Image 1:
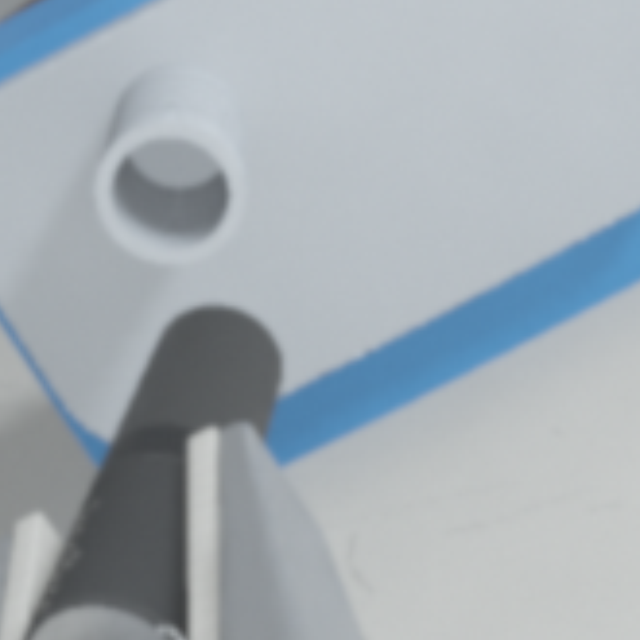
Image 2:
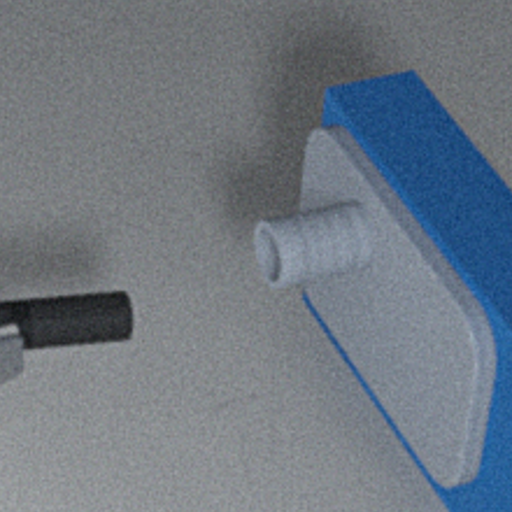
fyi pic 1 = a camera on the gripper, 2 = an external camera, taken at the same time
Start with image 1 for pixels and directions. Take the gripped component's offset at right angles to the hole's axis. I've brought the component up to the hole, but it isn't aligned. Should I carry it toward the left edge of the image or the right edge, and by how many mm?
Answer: The left edge, 5.6 mm
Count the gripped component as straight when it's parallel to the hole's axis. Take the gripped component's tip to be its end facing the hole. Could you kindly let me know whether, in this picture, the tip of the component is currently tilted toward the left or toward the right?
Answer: The tip is tilted toward the right.
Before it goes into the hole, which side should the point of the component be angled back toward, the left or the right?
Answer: It should be angled back toward the left.
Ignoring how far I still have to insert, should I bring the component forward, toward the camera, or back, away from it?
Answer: I should bring it forward.
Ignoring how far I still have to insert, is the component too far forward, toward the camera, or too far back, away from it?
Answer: It's too far back.
